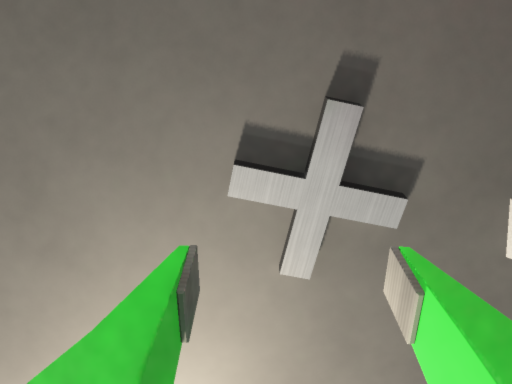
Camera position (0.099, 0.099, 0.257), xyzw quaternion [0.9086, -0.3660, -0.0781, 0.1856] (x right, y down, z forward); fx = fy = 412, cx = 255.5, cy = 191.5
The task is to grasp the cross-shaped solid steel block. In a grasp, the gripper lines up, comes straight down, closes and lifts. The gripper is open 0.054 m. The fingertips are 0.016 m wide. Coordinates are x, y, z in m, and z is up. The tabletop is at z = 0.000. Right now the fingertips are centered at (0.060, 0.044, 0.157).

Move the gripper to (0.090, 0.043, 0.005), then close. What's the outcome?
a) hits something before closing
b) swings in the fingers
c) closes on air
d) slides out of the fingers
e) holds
a
